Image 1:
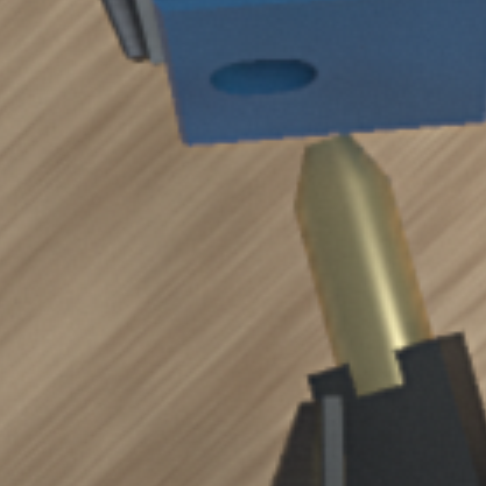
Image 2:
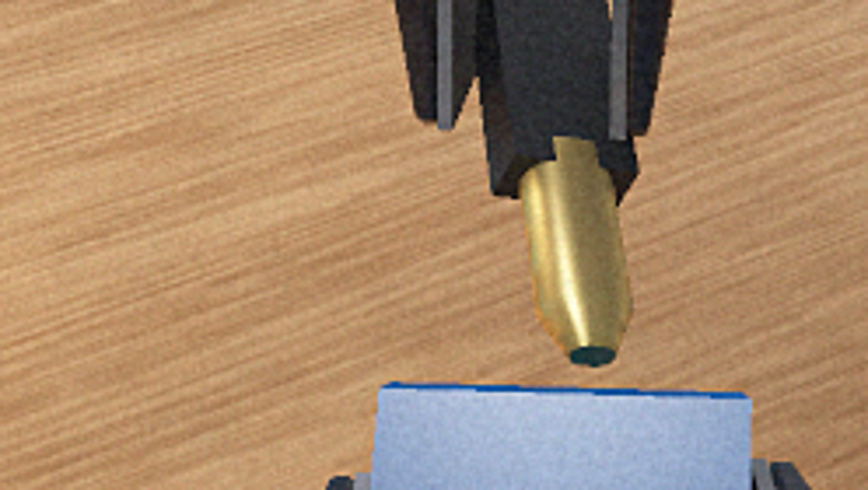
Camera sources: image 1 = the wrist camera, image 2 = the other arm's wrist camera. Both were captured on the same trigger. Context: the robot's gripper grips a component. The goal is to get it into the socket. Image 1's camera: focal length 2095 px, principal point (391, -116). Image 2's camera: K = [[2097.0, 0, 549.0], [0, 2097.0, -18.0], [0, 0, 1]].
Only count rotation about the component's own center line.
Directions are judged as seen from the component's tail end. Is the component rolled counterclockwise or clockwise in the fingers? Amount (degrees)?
Counterclockwise, 24°
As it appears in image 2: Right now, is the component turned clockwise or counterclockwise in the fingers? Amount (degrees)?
Clockwise, 24°
